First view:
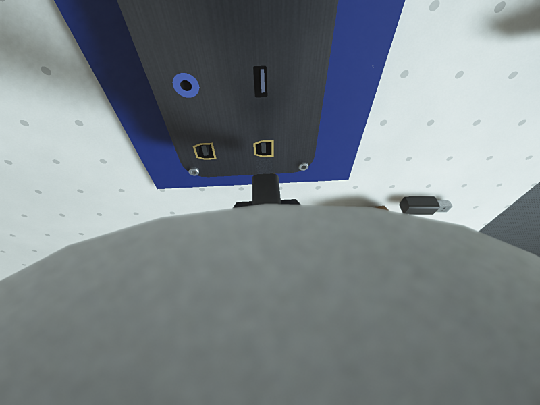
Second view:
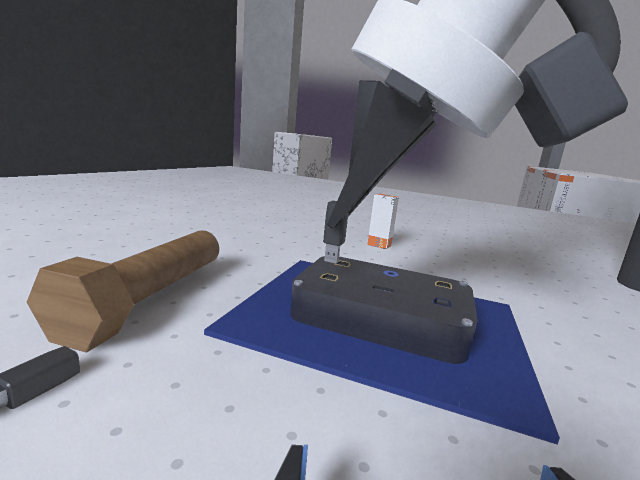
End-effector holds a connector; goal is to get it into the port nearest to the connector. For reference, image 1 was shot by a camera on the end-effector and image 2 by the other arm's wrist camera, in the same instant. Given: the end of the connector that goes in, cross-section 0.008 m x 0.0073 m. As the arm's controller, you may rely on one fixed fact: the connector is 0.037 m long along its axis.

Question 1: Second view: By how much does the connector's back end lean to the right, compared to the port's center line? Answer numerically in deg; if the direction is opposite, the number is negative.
0
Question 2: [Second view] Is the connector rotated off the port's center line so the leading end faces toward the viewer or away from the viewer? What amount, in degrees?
0°
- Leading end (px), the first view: [264, 163]
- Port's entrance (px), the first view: [263, 148]
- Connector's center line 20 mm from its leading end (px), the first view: [266, 196]
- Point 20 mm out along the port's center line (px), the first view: [265, 178]
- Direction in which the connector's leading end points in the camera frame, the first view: [-0.05, -0.79, 0.61]
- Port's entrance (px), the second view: [329, 276]
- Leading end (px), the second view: [332, 260]
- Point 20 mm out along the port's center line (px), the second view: [333, 246]
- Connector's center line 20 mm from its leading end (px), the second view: [335, 230]
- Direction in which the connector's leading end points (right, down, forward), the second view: [-0.09, 0.96, 0.28]
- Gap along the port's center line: 10.8 mm
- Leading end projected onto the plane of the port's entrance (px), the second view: [330, 277]
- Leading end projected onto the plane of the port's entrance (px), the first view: [263, 148]
